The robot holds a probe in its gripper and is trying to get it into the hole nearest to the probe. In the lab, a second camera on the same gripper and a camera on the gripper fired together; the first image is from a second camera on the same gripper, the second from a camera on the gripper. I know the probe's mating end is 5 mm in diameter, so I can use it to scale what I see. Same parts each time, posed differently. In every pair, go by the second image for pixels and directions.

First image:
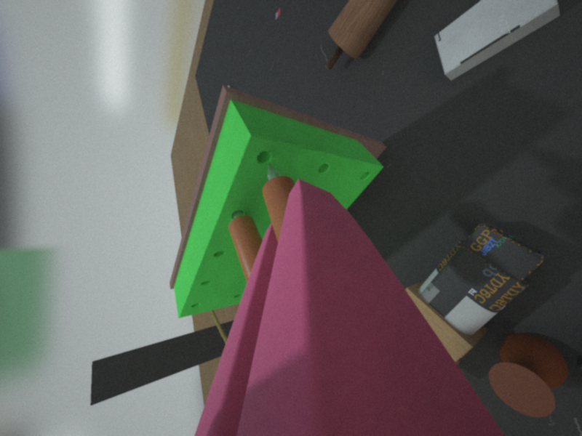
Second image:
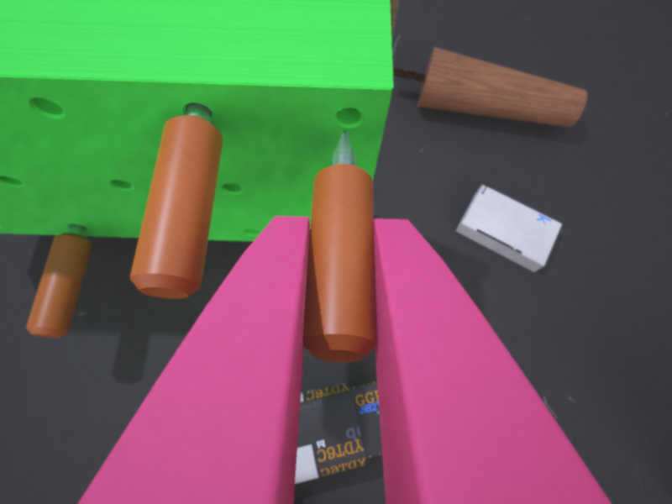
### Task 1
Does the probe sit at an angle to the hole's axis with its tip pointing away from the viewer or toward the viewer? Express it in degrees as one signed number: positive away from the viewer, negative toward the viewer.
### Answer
8

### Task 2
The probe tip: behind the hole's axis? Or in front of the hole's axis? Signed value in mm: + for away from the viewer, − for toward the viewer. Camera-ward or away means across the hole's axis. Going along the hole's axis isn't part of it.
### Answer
1.9
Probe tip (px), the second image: (344, 131)
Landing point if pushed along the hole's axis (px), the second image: (345, 123)

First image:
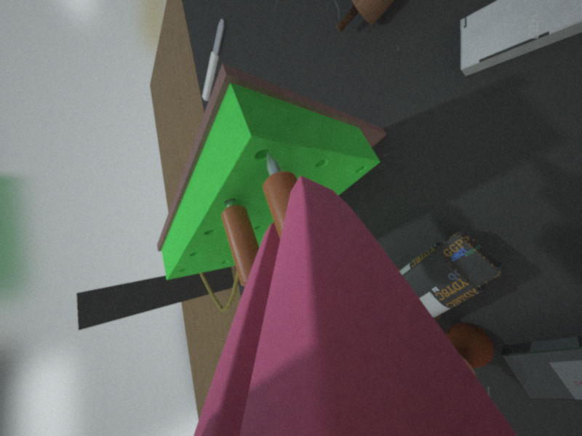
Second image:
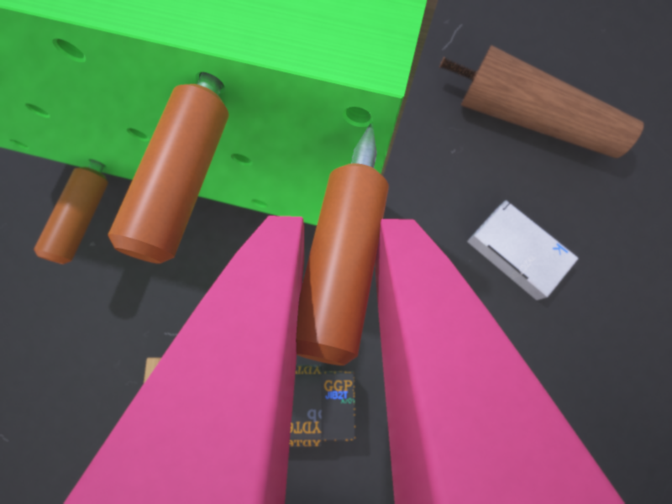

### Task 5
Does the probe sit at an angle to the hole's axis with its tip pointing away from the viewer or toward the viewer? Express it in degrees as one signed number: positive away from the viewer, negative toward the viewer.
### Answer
4
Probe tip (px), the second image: (371, 124)
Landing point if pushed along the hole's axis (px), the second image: (372, 120)

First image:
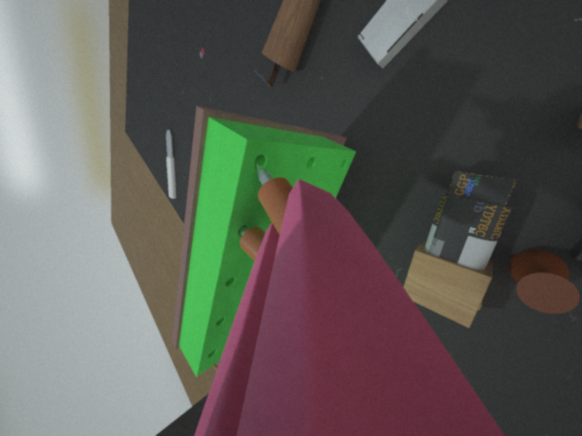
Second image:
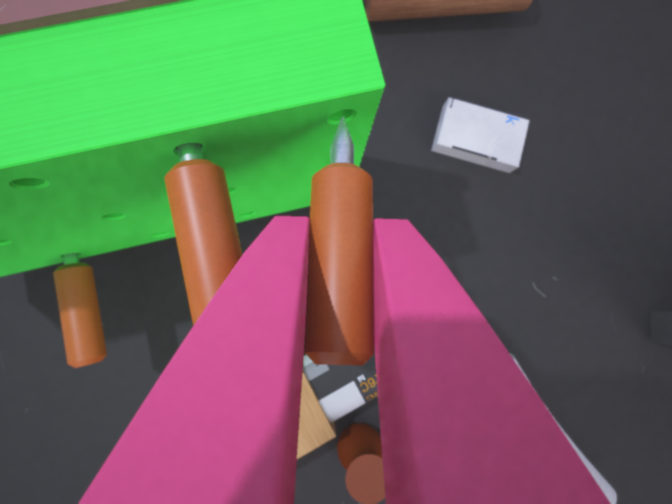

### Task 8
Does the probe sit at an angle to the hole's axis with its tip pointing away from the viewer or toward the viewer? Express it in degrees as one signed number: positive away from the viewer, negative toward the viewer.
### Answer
12

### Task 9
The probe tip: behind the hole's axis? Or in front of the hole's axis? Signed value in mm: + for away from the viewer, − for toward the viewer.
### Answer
-3.1
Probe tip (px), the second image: (342, 117)
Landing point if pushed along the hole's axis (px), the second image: (341, 110)

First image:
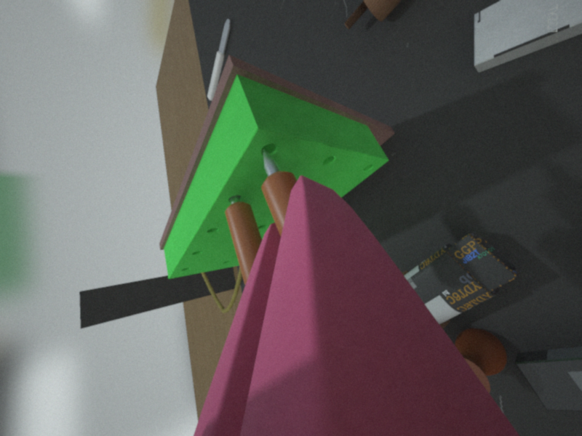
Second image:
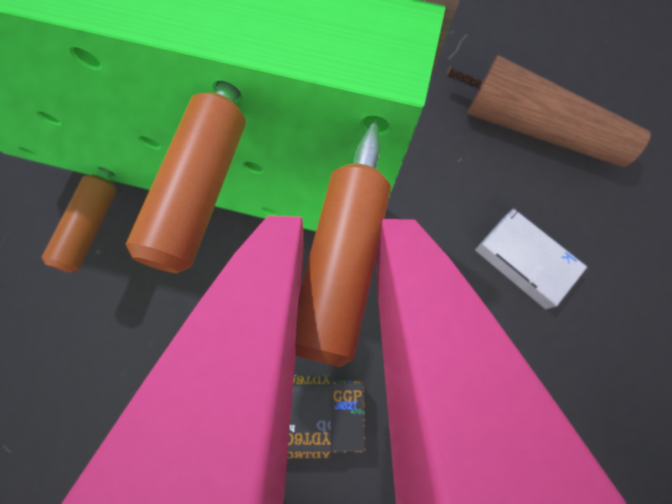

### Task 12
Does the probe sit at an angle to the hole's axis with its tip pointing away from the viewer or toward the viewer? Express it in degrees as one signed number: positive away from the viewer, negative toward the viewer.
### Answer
-2

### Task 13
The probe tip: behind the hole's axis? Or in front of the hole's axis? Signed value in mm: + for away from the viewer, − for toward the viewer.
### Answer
-2.4
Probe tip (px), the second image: (375, 119)
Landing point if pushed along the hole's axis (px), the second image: (376, 119)
